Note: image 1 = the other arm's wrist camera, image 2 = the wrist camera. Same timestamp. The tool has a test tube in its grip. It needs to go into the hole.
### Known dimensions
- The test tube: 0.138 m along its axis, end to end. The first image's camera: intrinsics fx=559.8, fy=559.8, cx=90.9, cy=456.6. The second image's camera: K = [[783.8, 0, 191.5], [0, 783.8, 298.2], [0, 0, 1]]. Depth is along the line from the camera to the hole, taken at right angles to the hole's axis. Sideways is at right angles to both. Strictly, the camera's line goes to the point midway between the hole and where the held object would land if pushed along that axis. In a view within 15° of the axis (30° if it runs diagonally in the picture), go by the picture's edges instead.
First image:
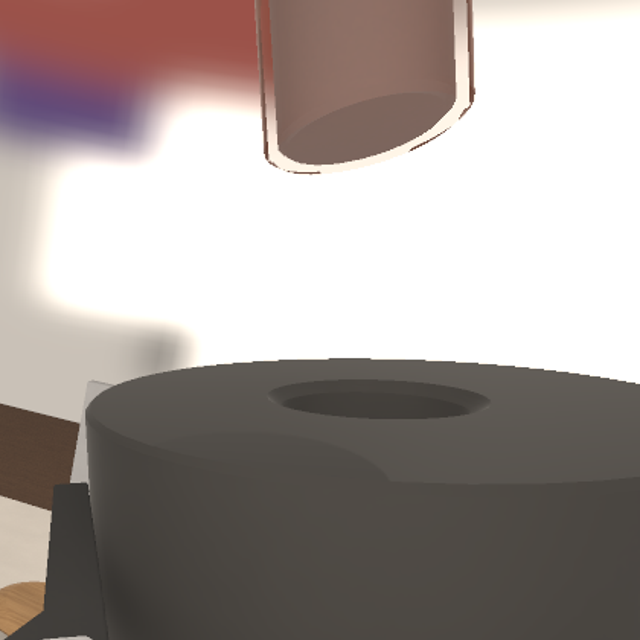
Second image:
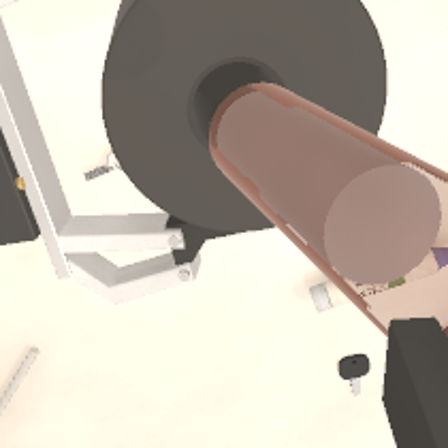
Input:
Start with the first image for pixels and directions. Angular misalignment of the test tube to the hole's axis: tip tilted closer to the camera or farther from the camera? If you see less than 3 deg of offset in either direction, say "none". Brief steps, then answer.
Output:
Tip at [362, 139]
10 mm back along its center line: [358, 67]
If it were straight, that would be at [368, 60]
The difference has a component of 3.7 px farther from the camera
At about 2.21 px/mm, that's 3.7 / 2.21 = 1.7 mm
Its tail end leans asin(1.7 / 10) = 10° that way, so its tip points closer to the camera
Final answer: closer
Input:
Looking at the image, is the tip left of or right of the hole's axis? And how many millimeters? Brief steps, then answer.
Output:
Tip at [362, 139], hole at [370, 396]
Gap along the axis ≈ 38.1 mm
Pushed straight in, it lands at [341, 394]
Its miss has a component of 29.0 px left
Scale that way ≈ 6.68 px/mm
Offset = 29.0 / 6.68 = 4.3 mm
Final answer: 4.3 mm left
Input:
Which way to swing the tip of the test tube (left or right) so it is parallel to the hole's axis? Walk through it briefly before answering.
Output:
Tip at [362, 139]
10 mm back along its center line: [358, 67]
If it were straight, that would be at [368, 60]
The difference has a component of 9.8 px left
At about 7.85 px/mm, that's 9.8 / 7.85 = 1.2 mm
Its tail end leans asin(1.2 / 10) = 7° that way, so its tip points right
Final answer: left
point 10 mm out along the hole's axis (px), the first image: [376, 333]
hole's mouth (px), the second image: [237, 109]
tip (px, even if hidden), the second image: [256, 134]
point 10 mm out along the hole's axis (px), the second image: [240, 118]
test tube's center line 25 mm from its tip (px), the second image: [288, 157]
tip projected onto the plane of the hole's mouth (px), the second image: [243, 96]
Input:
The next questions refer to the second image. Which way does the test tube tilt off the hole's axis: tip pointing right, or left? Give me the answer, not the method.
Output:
left
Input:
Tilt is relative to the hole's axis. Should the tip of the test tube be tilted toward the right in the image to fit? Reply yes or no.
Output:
yes
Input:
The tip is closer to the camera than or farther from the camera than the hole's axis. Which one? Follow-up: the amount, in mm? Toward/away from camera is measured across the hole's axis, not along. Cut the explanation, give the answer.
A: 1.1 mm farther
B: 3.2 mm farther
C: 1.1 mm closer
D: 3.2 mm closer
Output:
D
